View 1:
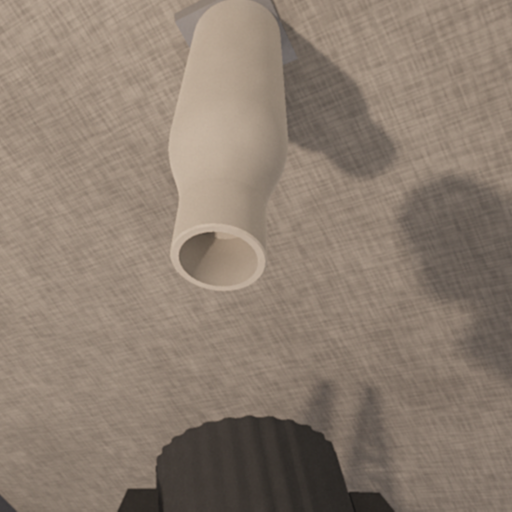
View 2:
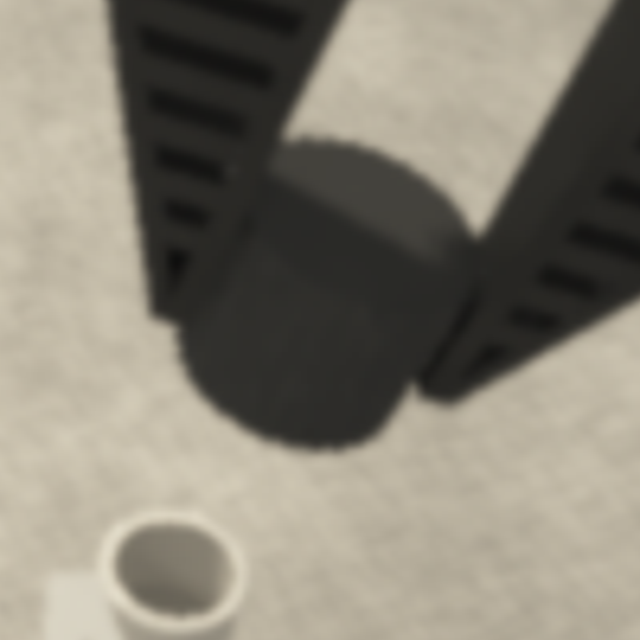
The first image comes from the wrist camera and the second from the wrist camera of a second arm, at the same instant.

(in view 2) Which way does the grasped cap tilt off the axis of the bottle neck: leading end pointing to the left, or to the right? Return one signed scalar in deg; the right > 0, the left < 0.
-10
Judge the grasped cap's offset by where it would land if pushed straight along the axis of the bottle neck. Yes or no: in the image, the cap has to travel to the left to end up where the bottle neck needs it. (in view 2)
Yes
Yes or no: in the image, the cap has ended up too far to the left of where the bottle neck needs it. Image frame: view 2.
No
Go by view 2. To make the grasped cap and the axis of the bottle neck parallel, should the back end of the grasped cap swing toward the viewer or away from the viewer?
Toward
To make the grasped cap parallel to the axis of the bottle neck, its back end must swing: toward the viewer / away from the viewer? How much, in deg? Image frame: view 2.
Toward, 5°
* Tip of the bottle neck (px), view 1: (217, 260)
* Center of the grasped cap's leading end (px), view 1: (244, 465)
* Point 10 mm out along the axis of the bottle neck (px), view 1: (214, 298)
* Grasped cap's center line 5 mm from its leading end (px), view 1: (250, 502)
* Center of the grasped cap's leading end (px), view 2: (285, 365)
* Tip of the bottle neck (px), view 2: (174, 568)
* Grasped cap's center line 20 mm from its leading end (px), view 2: (360, 226)
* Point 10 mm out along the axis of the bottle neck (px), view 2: (186, 521)
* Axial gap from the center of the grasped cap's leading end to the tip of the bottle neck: 39.6 mm
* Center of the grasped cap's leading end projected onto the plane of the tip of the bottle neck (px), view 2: (223, 577)
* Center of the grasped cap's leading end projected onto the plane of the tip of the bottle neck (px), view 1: (249, 265)
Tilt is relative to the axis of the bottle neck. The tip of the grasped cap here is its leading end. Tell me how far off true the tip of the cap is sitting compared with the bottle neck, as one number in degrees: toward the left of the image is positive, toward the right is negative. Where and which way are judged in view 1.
10°
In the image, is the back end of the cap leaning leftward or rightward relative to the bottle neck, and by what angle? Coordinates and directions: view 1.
Rightward, 10°
